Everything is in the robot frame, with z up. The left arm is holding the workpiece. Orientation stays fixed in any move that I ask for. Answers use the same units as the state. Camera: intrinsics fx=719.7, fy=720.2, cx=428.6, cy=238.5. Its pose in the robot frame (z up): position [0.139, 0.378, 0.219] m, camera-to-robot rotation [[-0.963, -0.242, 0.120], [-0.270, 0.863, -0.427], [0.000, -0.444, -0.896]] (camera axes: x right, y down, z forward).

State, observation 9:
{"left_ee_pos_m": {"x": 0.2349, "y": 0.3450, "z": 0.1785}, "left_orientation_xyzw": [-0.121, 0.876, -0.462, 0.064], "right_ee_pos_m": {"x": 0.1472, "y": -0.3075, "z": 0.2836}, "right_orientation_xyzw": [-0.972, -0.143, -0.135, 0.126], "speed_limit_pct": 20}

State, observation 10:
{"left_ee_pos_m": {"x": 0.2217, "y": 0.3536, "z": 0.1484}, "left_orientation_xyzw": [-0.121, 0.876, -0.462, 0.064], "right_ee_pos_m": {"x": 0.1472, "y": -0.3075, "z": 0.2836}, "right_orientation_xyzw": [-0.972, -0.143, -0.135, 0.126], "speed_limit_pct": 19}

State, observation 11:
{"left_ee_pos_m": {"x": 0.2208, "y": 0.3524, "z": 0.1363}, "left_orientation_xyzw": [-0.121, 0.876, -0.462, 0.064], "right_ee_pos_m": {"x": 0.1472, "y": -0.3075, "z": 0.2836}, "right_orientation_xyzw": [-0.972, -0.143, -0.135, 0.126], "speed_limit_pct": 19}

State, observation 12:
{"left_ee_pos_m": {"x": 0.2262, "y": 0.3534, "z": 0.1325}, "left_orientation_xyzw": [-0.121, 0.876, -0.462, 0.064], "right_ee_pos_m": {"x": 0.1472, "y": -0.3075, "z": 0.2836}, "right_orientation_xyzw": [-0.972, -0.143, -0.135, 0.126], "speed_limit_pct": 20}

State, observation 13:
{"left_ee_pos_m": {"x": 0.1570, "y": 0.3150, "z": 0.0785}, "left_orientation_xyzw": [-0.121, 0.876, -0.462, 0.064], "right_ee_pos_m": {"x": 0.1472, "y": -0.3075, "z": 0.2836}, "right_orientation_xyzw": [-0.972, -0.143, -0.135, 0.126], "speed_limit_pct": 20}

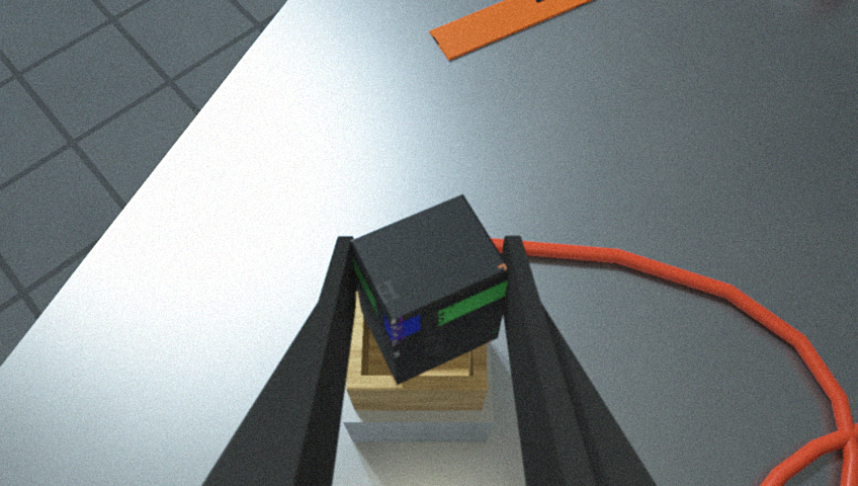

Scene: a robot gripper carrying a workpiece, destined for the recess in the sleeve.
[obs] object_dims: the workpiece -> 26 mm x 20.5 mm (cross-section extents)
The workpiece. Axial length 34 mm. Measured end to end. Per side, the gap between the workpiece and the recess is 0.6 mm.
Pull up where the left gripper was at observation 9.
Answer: {"x": 0.2349, "y": 0.3450, "z": 0.1785}
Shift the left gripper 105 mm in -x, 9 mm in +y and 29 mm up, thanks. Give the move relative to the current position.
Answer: {"x": -0.1050, "y": 0.0090, "z": 0.0290}
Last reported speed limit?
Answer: 20%
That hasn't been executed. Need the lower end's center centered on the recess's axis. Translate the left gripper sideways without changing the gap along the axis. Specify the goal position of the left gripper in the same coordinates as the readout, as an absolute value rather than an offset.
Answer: {"x": 0.1600, "y": 0.3149, "z": 0.0785}
